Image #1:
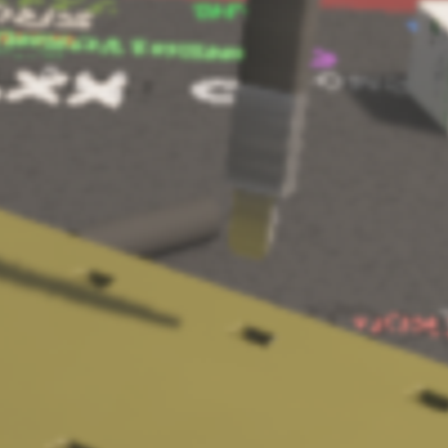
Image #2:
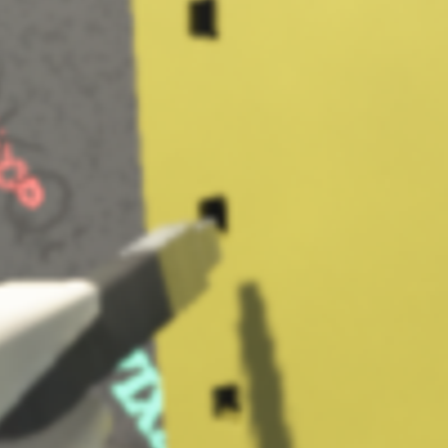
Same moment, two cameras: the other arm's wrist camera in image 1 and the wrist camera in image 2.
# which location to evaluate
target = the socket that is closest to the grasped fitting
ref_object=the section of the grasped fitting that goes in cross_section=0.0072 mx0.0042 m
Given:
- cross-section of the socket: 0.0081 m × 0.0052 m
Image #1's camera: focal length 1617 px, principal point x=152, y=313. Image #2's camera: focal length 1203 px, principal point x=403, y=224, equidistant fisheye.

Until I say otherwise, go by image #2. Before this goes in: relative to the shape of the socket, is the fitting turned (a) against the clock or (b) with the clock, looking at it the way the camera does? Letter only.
a

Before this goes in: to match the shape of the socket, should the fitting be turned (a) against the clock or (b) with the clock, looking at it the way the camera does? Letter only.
b

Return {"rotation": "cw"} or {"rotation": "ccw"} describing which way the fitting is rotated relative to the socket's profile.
{"rotation": "ccw"}

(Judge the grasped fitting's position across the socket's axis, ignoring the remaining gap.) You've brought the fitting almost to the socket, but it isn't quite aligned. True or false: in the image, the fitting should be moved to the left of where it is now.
True

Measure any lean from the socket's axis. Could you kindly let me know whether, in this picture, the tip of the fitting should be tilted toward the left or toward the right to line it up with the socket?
The tip should be tilted toward the left.
